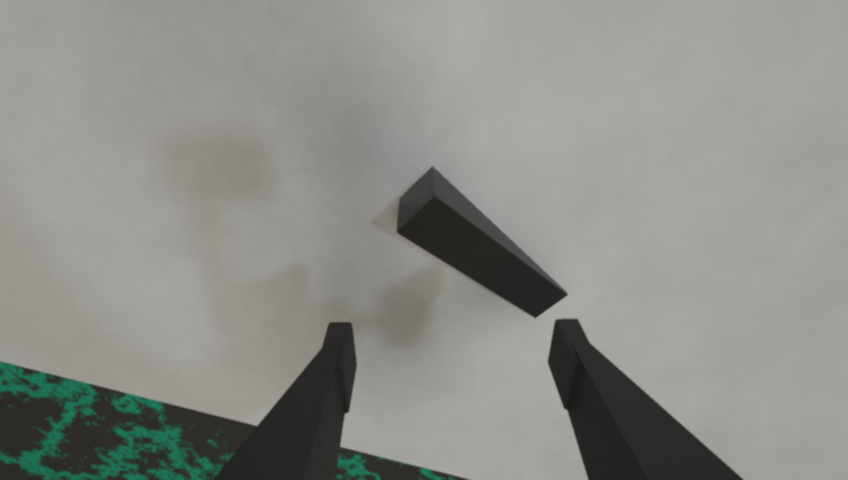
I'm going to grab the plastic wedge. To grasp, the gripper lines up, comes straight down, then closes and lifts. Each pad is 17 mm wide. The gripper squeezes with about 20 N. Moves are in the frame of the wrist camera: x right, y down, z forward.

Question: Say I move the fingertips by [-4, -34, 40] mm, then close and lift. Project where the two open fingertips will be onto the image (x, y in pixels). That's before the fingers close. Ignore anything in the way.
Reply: [361, 241] and [514, 239]

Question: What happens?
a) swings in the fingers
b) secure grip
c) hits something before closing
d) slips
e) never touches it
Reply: e
